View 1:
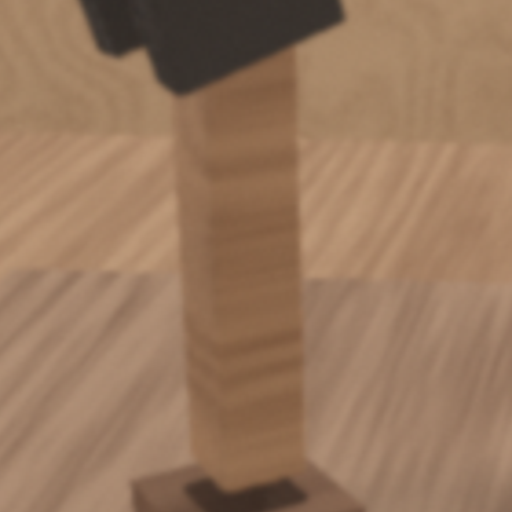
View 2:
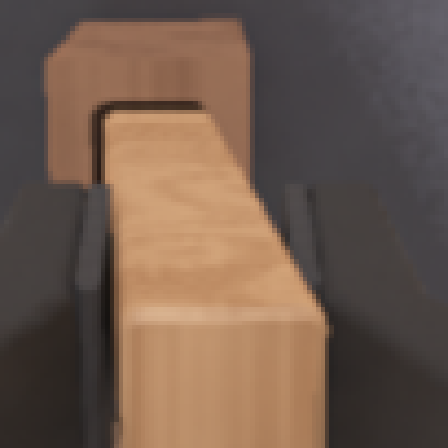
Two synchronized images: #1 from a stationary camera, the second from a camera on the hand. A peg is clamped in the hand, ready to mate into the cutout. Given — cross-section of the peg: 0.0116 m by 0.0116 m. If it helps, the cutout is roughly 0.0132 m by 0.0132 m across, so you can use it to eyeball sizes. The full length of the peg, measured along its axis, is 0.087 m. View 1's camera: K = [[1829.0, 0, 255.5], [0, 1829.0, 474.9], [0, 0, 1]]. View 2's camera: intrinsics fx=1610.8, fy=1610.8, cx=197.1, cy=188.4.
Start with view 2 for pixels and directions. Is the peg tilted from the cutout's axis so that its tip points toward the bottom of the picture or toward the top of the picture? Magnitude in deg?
0 deg

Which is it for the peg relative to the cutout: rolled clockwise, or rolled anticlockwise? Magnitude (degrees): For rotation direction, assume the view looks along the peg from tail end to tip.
1 deg clockwise
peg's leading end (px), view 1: (248,465)
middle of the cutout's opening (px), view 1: (244,492)
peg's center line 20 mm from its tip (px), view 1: (242,321)
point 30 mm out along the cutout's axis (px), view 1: (228,272)
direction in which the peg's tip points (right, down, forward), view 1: [0.03, 0.86, 0.50]
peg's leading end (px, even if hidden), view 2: (158,163)
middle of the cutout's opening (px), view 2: (150,159)
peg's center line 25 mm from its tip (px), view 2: (170,205)
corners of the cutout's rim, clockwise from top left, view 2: (90,102), (208,100), (209,216), (92,218)
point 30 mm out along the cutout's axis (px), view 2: (140,210)
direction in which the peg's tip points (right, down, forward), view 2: [-0.07, -0.17, 0.98]
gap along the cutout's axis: 4.3 mm
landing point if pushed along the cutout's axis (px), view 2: (159,157)
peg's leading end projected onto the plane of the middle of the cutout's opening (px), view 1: (250,495)

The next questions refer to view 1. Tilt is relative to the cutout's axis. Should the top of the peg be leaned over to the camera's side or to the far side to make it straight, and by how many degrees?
To the far side, 4 degrees.
